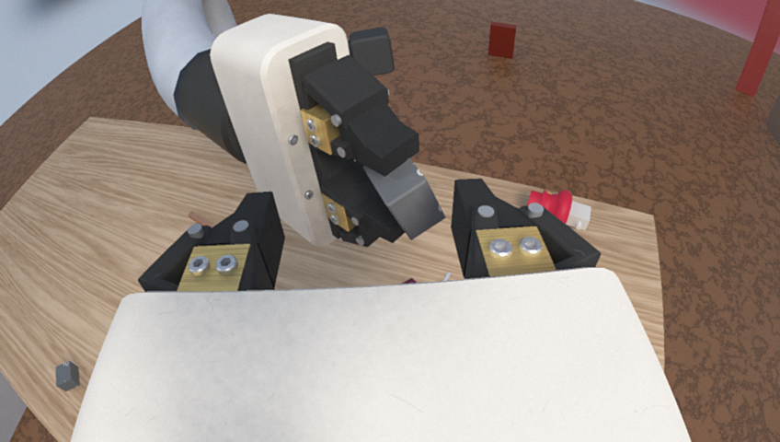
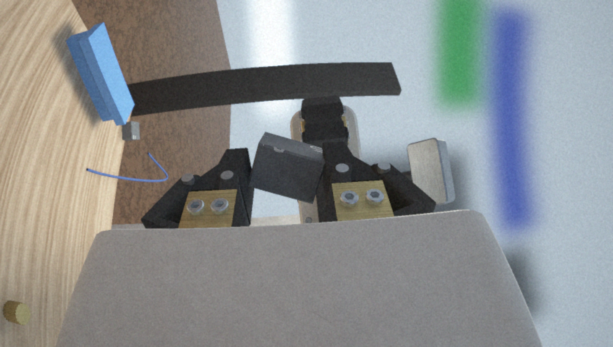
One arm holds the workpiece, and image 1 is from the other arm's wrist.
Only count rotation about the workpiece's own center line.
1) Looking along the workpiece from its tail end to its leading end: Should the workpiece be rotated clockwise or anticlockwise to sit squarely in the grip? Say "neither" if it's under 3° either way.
Anticlockwise
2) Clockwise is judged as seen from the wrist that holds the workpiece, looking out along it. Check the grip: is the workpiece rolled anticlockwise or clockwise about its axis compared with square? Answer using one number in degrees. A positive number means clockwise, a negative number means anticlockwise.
20
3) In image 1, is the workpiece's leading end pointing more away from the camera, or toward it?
Toward
